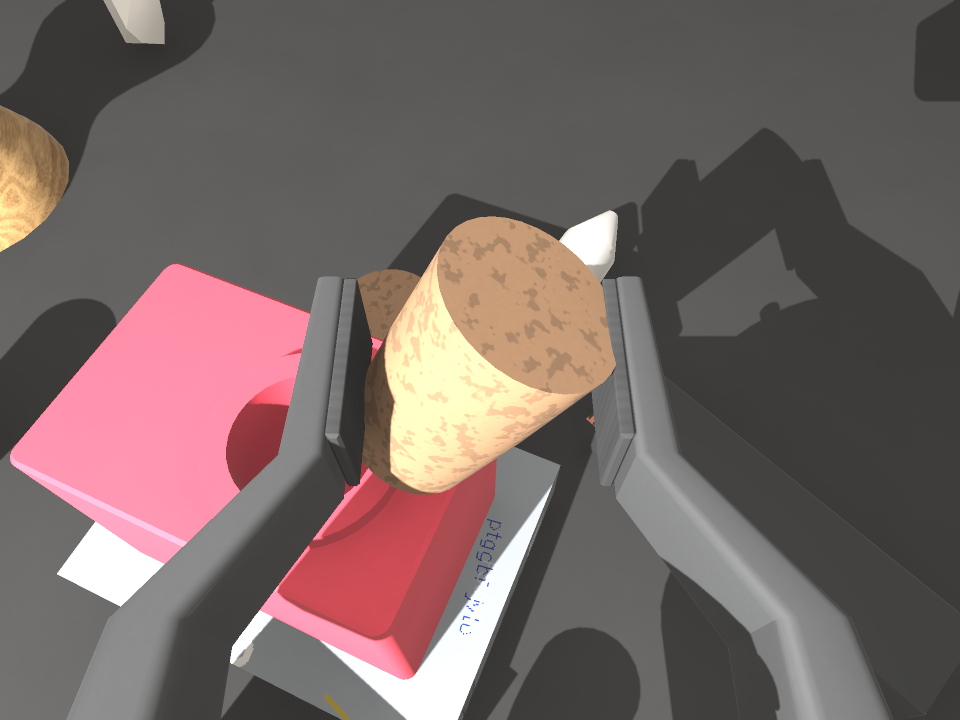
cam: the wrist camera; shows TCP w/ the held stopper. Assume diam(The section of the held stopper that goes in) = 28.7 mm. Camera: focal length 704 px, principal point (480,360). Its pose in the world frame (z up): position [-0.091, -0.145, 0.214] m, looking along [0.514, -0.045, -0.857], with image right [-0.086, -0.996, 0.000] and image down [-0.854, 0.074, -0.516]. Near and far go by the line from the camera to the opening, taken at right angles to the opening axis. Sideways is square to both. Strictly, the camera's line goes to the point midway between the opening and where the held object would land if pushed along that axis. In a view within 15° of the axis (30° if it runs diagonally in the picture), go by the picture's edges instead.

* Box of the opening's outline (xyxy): [226, 375, 376, 512]
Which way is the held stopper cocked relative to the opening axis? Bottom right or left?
Left
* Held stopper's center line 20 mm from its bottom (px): (463,375)
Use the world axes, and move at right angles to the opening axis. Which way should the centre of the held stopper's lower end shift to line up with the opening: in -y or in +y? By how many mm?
+y, 22.4 mm
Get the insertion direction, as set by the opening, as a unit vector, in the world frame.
[0.00, 0.00, -1.00]
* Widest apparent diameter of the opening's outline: 155 px
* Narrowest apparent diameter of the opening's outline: 132 px
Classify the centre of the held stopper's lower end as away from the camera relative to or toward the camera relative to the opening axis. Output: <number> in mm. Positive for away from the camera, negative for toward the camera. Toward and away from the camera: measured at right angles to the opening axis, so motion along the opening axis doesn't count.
-9.5
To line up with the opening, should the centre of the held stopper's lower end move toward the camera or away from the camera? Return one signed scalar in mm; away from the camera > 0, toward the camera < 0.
9.5
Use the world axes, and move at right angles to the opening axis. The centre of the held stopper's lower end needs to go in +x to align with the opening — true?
Yes
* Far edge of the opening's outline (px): (283,380)
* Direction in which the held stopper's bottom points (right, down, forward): [-0.47, 0.51, 0.72]
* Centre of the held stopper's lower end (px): (414,428)
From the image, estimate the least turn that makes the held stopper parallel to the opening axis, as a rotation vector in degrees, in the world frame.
[-28, -1, 0]
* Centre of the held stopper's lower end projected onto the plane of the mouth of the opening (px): (417,444)
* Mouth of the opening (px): (302,440)
